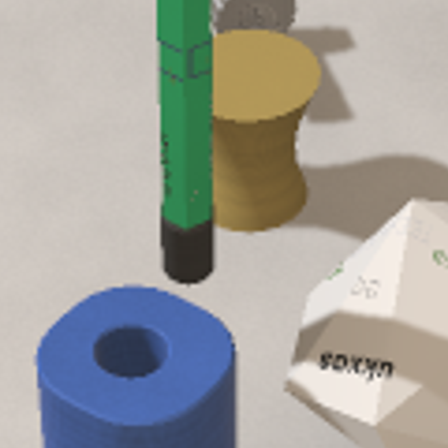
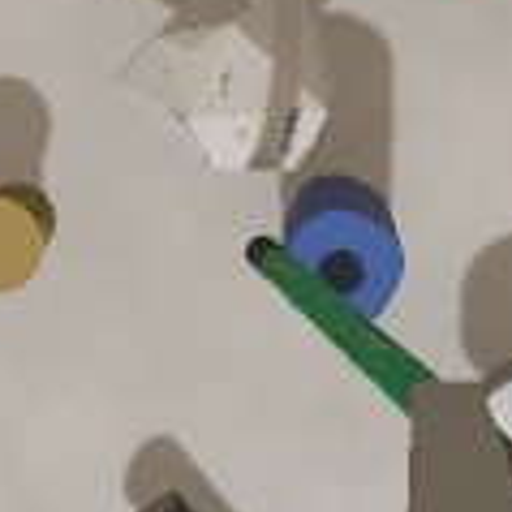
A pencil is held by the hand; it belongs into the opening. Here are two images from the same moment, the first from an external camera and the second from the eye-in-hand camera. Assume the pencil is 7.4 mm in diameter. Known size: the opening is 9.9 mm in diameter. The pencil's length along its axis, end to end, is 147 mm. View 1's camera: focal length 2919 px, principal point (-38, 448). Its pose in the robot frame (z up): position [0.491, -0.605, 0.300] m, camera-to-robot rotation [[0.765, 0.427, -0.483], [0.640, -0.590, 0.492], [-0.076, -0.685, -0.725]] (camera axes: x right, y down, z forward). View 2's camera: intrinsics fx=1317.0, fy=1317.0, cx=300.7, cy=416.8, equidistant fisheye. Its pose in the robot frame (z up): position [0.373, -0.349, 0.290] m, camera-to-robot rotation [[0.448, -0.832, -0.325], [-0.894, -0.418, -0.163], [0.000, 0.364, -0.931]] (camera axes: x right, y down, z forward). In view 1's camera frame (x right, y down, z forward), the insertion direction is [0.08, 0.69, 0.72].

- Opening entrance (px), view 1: (131, 350)
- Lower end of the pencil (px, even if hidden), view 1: (188, 266)
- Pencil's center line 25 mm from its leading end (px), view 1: (187, 162)
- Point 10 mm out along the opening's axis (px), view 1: (129, 296)
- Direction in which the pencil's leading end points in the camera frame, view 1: [0.08, 0.49, 0.87]
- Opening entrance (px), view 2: (340, 272)
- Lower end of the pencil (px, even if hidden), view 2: (261, 251)
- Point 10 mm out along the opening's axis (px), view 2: (342, 285)
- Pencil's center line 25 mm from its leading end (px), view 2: (288, 275)
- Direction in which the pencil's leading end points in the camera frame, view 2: [-0.23, -0.30, 0.92]
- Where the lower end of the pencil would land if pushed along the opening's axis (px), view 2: (261, 250)
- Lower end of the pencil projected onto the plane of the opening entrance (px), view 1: (188, 270)
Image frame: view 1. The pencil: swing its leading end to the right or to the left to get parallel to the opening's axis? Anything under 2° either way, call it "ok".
ok
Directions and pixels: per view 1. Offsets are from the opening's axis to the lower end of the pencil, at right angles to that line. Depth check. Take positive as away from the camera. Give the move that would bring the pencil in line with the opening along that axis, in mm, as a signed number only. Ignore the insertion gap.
-15
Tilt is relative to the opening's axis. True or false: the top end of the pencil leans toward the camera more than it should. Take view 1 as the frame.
True
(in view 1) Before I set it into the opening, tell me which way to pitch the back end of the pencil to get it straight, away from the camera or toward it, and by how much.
Away from the camera by 14°
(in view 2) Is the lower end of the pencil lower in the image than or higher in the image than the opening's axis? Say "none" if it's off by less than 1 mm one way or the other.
Higher
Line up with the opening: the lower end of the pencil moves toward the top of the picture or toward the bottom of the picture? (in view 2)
Down
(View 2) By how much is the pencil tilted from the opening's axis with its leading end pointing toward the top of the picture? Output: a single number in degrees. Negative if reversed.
-3
